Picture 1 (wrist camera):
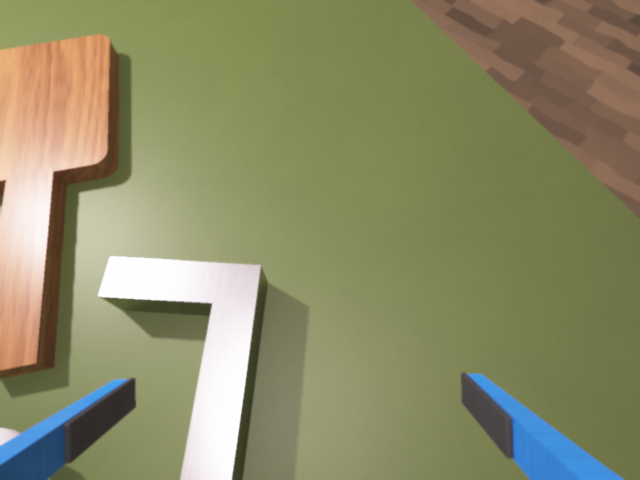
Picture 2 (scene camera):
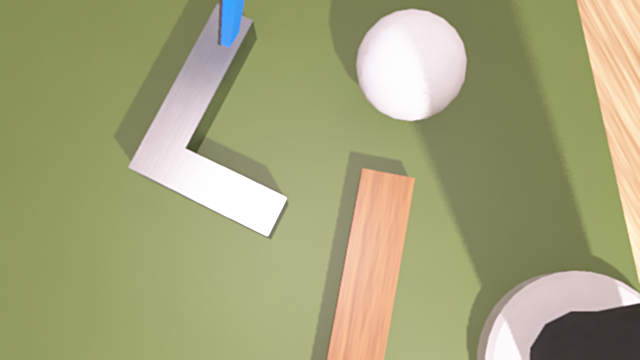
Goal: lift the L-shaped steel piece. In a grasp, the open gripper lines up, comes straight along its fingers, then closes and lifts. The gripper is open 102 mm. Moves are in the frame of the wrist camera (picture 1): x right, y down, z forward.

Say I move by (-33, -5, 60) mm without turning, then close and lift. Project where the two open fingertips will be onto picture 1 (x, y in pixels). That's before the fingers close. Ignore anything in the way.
(120, 334) and (343, 330)

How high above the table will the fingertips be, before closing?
20 mm

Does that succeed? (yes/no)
yes

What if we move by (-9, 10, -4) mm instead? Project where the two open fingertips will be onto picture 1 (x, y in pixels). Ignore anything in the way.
(101, 429) and (434, 424)

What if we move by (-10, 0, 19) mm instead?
(130, 373) and (414, 369)

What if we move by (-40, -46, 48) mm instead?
(92, 244) and (329, 239)
